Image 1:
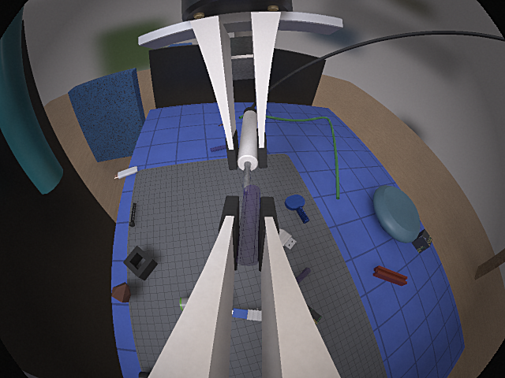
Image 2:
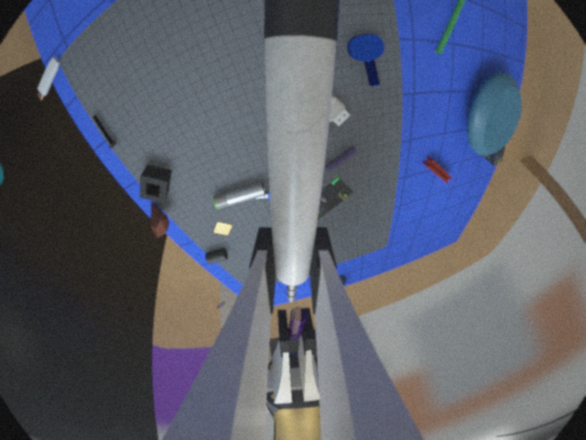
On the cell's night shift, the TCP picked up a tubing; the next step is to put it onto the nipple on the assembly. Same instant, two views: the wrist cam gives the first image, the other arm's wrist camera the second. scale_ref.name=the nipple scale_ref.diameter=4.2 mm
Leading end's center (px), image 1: (252, 190)
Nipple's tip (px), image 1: (246, 193)
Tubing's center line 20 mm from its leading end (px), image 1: (249, 228)
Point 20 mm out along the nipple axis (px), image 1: (244, 229)
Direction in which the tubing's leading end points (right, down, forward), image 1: [0.05, -0.69, 0.72]
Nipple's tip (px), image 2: (291, 298)
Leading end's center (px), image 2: (298, 313)
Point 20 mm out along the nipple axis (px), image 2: (290, 314)
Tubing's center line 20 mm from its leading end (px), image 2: (295, 328)
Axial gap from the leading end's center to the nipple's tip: 4 mm
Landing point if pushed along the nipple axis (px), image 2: (299, 310)
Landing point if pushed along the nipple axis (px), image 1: (252, 184)
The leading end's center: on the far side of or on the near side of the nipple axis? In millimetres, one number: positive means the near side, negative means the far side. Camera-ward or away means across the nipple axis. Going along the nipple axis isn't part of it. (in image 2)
6
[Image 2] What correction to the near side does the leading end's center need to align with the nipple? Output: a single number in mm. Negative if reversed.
-6
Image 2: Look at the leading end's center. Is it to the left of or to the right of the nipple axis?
Right
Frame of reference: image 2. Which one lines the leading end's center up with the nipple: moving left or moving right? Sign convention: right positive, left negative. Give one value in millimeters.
-4
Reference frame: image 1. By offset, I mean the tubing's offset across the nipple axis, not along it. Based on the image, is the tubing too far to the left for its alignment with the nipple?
No
